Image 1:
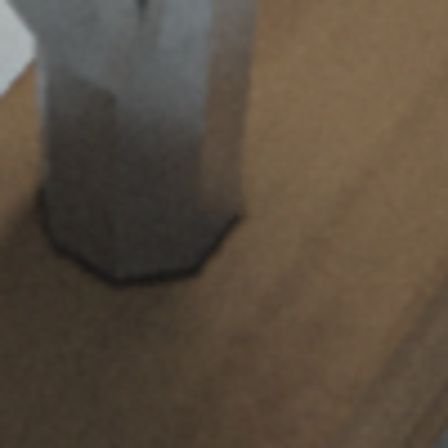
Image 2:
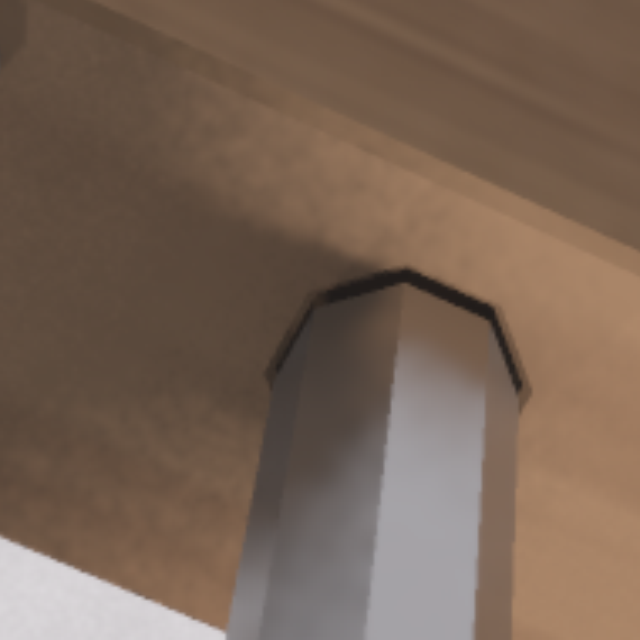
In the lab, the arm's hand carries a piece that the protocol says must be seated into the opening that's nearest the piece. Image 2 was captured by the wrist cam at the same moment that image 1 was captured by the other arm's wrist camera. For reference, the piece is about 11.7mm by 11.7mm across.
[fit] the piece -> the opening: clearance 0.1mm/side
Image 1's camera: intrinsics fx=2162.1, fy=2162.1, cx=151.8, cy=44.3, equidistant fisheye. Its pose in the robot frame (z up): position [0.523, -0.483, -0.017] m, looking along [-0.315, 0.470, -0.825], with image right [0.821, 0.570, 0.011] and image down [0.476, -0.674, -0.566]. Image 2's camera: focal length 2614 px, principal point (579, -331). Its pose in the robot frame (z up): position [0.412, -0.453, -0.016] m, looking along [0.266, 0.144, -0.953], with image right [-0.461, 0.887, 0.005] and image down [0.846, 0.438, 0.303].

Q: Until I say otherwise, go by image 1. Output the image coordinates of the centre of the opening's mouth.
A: (139, 196)
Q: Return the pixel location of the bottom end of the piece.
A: (138, 196)
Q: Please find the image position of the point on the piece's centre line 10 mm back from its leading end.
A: (140, 110)
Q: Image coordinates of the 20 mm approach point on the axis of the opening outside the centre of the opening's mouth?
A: (141, 12)
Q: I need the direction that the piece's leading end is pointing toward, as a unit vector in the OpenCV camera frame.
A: [-0.01, 0.56, 0.83]
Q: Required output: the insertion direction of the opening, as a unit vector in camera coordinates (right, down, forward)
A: [-0.01, 0.57, 0.82]
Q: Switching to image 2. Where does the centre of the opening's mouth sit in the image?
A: (398, 382)
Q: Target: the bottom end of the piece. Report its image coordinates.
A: (397, 384)
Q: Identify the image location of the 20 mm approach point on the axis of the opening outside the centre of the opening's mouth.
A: (371, 634)
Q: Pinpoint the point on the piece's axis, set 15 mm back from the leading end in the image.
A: (377, 566)
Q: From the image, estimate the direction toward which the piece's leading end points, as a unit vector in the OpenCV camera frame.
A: [0.00, -0.30, 0.95]
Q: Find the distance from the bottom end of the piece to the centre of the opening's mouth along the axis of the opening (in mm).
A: 0.2 mm
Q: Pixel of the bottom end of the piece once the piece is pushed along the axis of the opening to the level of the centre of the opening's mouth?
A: (397, 382)
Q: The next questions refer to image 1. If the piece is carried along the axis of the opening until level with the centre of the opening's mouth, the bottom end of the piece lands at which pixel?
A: (138, 197)
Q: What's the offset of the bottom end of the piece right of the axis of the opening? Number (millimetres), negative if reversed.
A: 0.0
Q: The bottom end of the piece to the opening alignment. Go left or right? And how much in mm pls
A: 0.0 mm
